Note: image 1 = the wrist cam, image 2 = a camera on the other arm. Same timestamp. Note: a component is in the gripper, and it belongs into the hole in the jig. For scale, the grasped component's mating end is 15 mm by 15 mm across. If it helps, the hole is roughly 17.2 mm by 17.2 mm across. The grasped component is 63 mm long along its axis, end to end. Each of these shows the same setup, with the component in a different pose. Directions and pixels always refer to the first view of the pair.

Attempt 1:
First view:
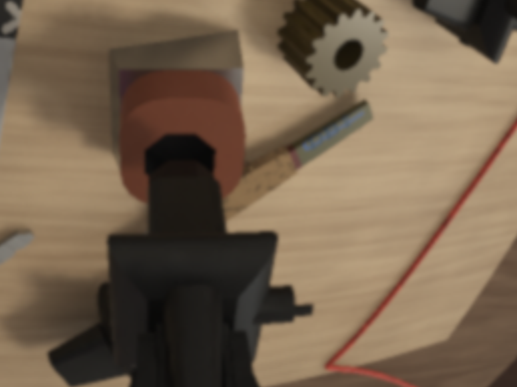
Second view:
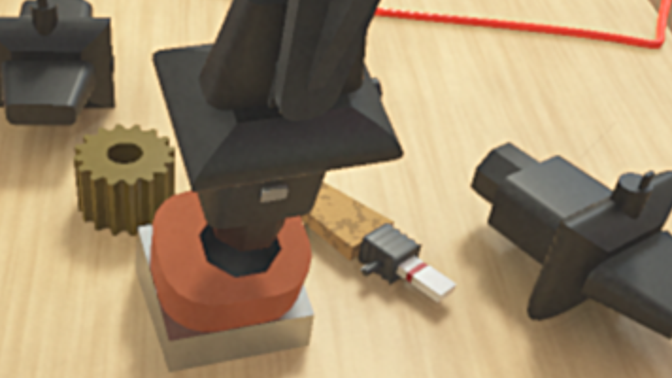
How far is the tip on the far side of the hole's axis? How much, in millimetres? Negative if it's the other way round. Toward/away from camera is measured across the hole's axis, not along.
0.0

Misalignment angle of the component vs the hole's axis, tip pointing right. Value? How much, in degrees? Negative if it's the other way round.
0.0
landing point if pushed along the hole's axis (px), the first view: [179, 161]

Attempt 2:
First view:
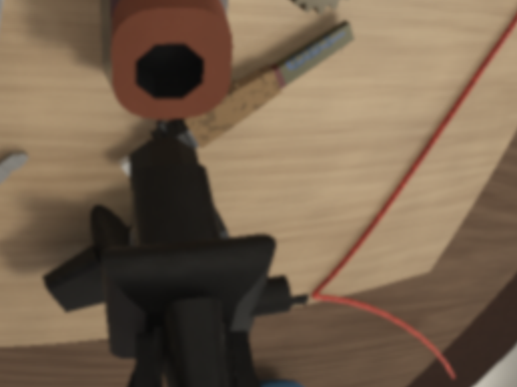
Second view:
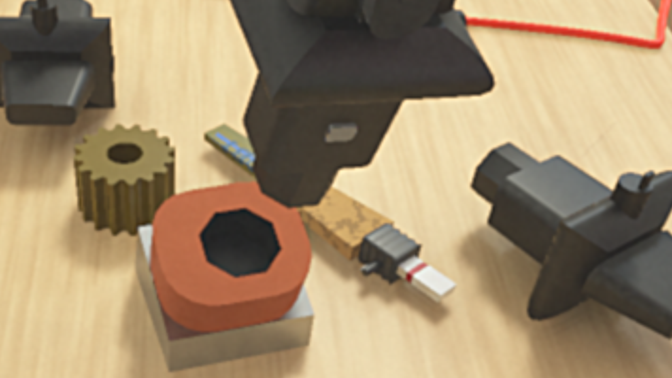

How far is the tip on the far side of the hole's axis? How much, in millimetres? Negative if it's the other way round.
5.2

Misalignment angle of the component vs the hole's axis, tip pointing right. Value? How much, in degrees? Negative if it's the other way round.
-2.9
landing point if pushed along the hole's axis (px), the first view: [156, 90]

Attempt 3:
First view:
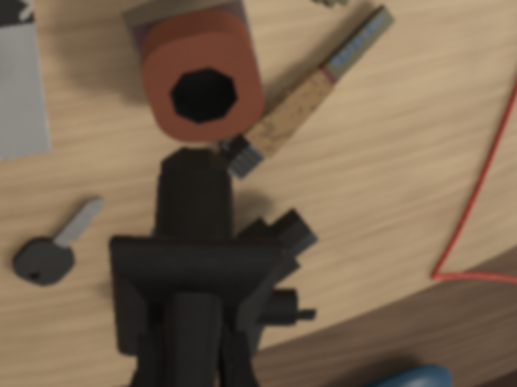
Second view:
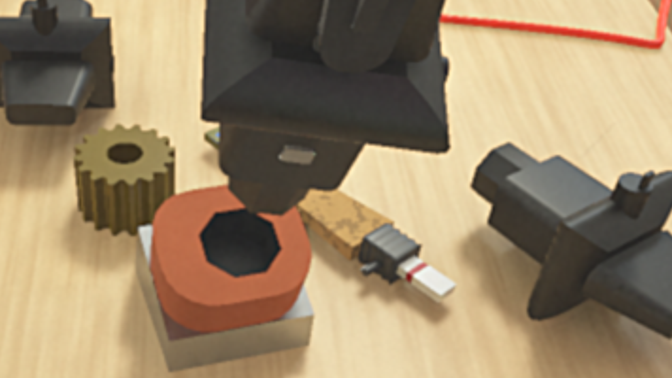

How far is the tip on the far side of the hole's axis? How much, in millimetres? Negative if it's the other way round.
0.4

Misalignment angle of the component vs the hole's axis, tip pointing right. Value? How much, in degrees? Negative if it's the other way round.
4.2
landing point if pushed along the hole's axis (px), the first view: [187, 99]

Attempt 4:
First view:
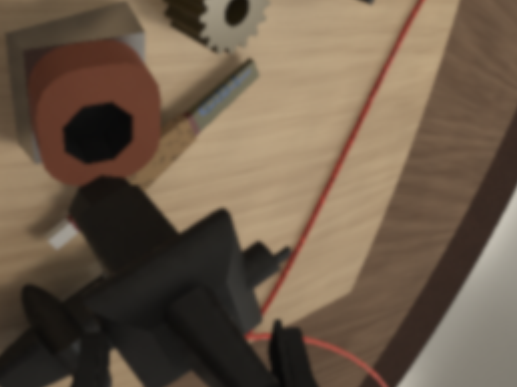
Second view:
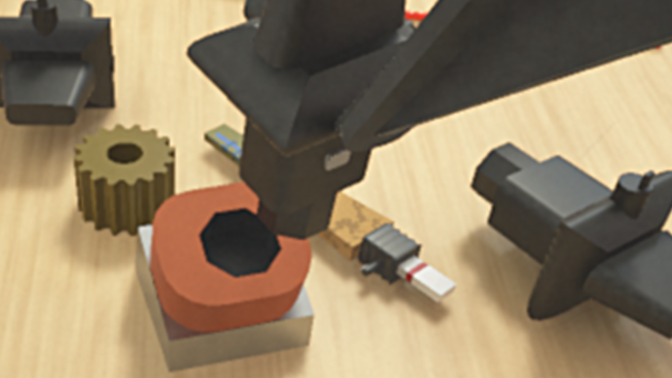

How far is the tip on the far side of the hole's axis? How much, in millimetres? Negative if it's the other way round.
7.1

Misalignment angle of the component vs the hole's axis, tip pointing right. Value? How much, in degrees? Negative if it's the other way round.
-9.9
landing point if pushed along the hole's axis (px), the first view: [85, 164]

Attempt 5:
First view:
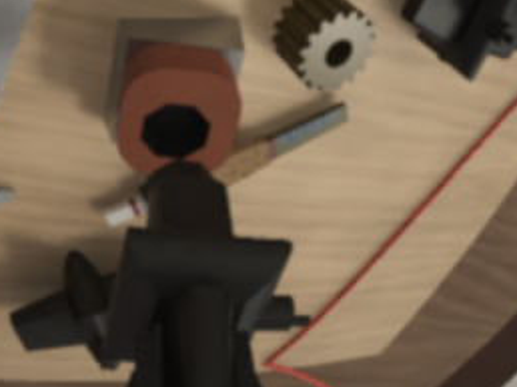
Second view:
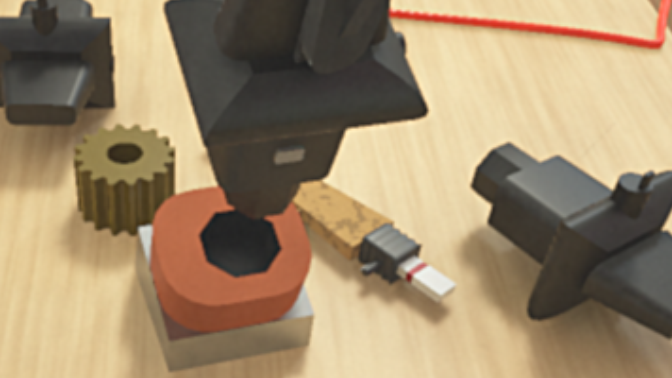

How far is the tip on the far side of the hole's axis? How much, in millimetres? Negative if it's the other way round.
1.5

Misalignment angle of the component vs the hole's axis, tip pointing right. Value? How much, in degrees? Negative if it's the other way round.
0.4
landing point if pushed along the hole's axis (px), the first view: [178, 136]
